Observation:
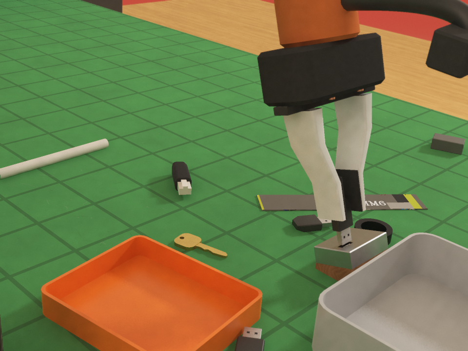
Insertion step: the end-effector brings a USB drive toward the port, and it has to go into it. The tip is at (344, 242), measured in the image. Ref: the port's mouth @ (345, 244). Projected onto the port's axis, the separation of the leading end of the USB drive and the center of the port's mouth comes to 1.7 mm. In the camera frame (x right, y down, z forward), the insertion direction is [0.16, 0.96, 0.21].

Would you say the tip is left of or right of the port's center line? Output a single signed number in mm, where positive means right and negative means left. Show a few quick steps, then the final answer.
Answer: Tip at (344, 242), port at (345, 244)
Gap along the axis ≈ 1.7 mm
Pushed straight in, it lands at (345, 244)
Its miss has a component of 0.1 px left
Scale that way ≈ 1.3 px/mm
Offset = 0.1 / 1.3 = 0.1 mm
=> -0.1
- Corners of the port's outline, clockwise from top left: (337, 246), (347, 241), (352, 242), (343, 247)
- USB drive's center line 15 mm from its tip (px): (342, 224)
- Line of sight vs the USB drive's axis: 71°
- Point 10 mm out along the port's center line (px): (343, 232)
